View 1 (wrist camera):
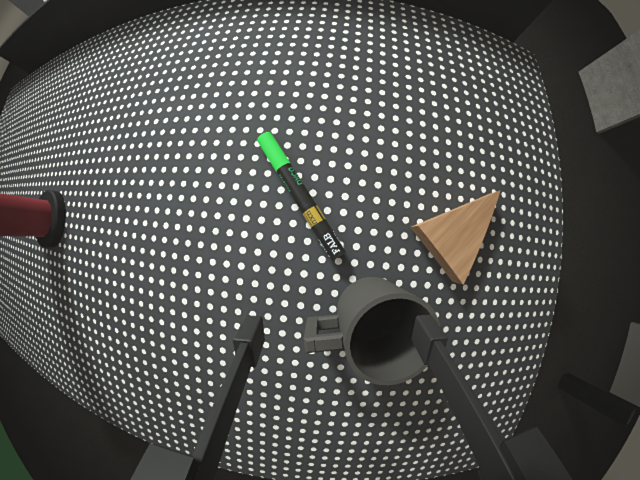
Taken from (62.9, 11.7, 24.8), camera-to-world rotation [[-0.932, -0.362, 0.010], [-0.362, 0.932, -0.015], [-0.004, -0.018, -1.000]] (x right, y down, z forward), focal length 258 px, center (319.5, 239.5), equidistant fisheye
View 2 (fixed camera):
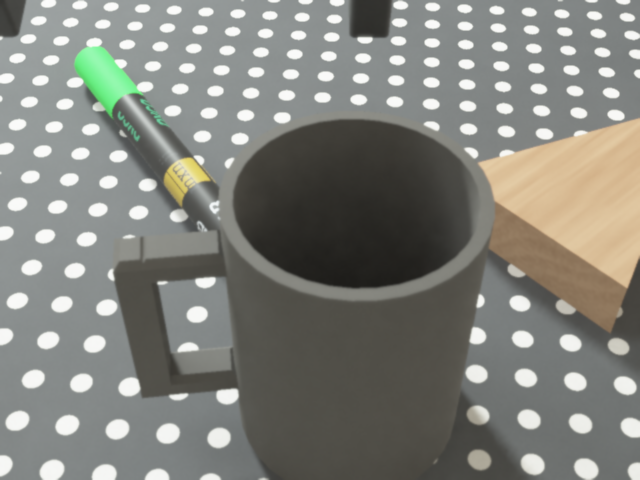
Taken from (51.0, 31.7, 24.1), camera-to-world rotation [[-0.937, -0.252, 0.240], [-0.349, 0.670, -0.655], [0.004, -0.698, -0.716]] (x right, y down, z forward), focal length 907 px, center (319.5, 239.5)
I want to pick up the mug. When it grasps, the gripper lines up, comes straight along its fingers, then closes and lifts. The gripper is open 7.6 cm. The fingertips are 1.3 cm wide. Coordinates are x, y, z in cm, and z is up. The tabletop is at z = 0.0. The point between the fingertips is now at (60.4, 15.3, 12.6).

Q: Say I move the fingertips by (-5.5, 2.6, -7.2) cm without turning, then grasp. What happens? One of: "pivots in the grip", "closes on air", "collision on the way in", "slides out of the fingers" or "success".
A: success

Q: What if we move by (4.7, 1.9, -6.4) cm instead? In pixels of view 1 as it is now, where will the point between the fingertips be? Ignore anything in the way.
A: (265, 302)

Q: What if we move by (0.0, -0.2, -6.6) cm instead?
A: (334, 299)

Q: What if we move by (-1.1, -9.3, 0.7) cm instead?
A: (429, 163)

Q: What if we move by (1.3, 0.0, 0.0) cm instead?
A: (314, 321)

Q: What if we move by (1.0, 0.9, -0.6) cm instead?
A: (315, 335)

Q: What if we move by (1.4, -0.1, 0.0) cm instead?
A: (314, 319)

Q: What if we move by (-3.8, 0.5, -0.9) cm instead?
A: (398, 353)
